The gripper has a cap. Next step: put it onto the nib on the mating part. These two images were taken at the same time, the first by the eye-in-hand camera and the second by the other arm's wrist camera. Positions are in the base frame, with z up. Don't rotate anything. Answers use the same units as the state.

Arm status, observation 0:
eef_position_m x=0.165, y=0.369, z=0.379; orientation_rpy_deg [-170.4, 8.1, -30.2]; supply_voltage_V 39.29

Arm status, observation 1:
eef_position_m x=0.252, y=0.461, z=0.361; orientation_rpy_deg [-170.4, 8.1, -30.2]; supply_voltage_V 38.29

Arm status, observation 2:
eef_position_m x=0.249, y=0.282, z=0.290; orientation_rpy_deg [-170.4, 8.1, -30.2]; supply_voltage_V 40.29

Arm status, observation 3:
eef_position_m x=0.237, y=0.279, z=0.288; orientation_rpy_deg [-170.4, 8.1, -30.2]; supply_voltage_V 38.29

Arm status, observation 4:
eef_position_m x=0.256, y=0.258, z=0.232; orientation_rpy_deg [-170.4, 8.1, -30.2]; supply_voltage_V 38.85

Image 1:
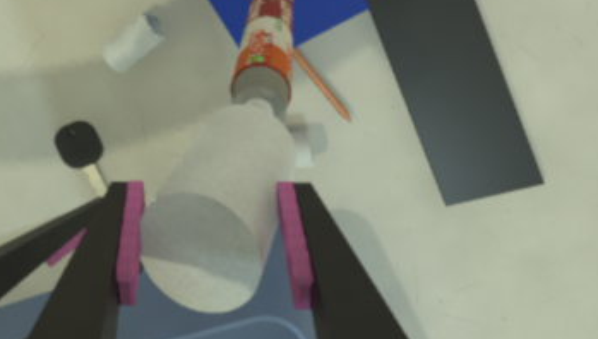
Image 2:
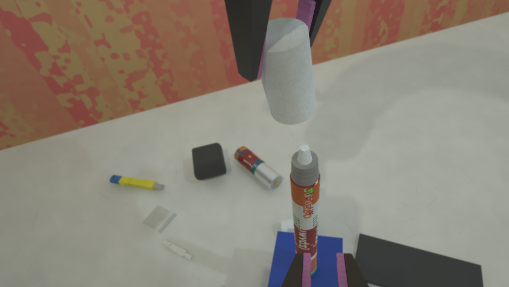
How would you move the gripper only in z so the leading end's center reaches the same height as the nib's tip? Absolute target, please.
x=0.256, y=0.258, z=0.212
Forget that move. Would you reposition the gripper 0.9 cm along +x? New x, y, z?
x=0.265, y=0.258, z=0.232
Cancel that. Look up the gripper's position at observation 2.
x=0.249, y=0.282, z=0.290
